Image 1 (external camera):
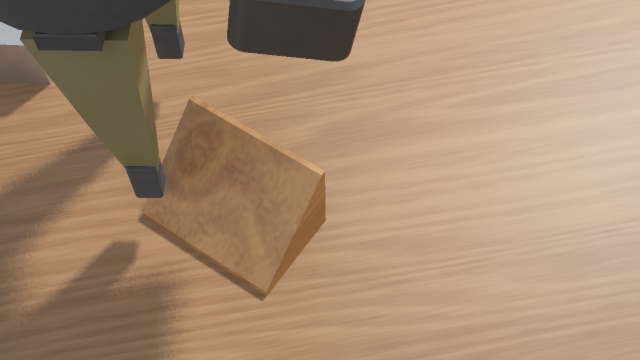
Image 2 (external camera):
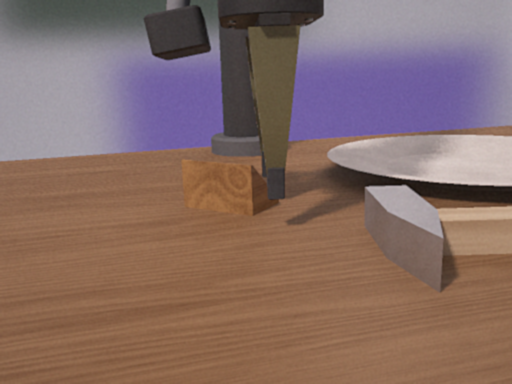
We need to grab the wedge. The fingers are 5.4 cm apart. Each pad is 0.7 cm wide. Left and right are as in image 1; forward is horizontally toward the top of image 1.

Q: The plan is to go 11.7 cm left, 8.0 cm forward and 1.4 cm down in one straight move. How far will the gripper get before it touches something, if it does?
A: About 5.6 cm
